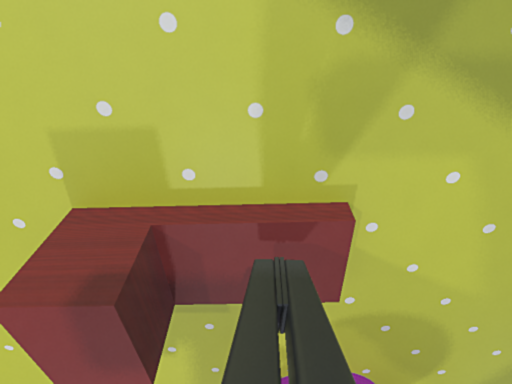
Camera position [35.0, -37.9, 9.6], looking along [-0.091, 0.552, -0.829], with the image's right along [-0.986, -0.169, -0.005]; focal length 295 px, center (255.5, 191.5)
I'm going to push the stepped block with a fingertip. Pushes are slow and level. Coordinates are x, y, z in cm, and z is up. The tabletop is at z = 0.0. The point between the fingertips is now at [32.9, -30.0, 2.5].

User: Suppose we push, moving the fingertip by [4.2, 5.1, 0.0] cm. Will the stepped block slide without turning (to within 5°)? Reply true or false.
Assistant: false

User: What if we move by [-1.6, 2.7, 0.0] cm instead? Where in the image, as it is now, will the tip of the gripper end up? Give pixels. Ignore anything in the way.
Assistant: [301, 320]
